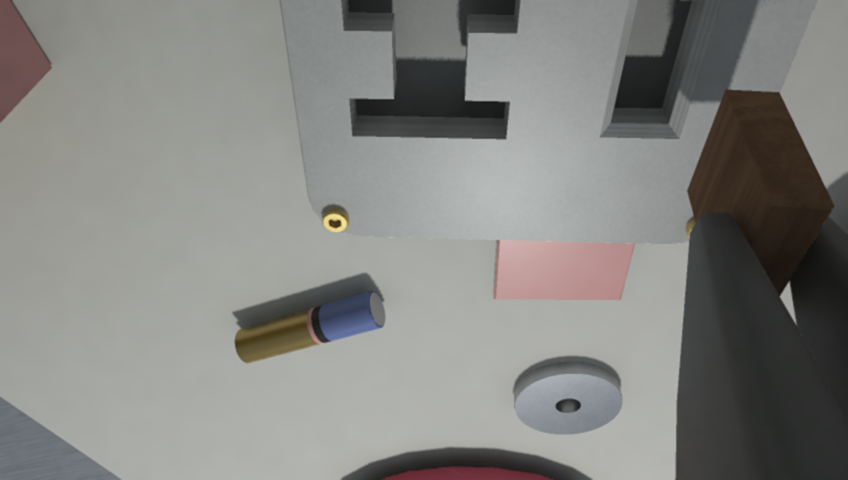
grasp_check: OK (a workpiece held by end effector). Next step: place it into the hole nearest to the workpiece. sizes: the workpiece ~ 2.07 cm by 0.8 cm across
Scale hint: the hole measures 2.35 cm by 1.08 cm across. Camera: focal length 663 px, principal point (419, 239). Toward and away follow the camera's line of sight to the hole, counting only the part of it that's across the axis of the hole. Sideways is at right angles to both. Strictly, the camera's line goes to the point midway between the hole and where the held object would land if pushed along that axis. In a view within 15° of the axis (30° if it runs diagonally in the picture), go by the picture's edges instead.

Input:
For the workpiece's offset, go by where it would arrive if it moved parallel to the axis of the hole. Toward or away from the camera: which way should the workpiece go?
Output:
Toward the camera
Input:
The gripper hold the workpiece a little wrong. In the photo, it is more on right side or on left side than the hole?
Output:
Right side
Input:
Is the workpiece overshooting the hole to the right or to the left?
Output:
right
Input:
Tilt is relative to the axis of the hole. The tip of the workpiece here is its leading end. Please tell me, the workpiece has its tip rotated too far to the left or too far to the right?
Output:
Too far to the right.
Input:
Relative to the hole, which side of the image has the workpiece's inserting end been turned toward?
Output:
Right
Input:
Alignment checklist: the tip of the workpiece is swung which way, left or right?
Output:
right
